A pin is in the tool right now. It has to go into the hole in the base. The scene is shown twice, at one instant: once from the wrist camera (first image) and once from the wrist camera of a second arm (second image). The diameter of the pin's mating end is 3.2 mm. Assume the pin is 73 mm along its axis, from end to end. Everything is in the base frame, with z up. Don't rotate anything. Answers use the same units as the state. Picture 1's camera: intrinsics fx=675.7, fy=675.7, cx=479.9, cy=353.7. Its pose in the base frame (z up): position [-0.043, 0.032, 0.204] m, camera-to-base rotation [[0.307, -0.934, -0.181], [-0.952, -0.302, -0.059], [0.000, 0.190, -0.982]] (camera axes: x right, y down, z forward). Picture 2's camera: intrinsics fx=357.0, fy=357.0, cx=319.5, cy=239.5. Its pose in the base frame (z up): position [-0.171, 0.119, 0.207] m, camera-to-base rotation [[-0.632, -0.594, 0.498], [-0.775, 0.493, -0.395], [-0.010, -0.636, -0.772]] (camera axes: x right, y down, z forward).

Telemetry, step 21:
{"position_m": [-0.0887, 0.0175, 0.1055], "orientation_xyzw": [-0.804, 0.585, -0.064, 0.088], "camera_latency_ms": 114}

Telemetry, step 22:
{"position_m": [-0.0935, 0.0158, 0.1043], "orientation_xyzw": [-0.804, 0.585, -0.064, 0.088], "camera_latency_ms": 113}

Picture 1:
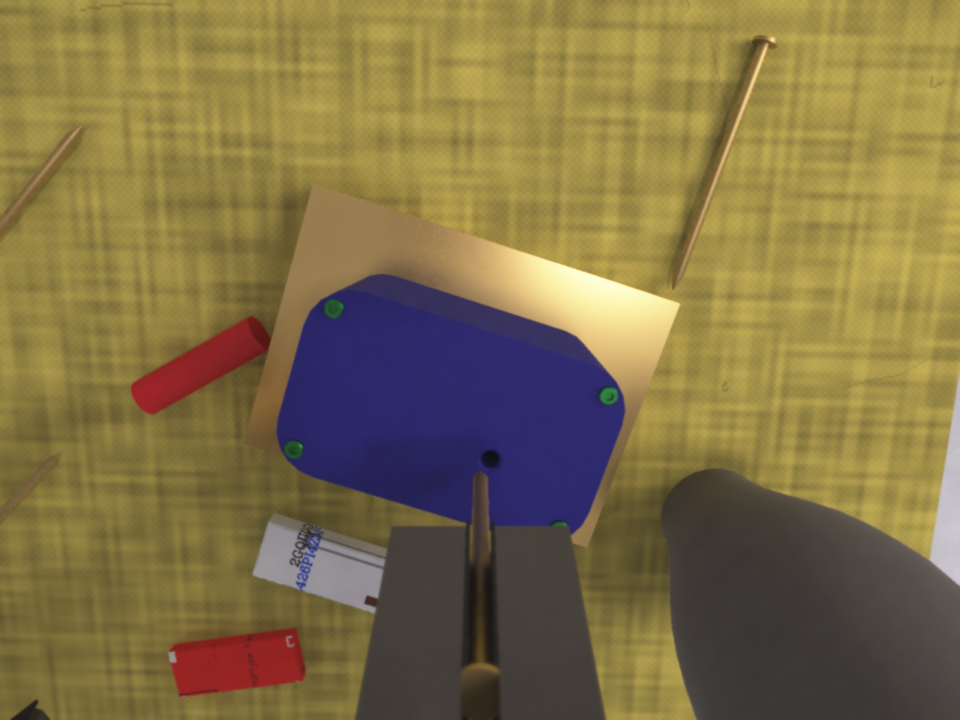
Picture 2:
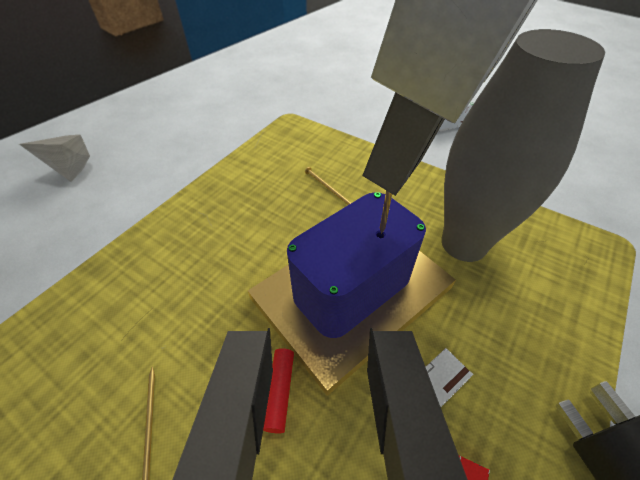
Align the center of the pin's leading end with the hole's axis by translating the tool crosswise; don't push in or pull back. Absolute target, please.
[-0.0917, 0.0140, 0.1043]
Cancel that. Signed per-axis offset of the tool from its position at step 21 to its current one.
[-0.0048, -0.0017, -0.0012]
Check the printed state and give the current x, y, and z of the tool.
[-0.0935, 0.0158, 0.1043]
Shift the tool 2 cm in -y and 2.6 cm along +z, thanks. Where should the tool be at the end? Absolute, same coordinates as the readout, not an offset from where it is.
[-0.0935, -0.0042, 0.1303]
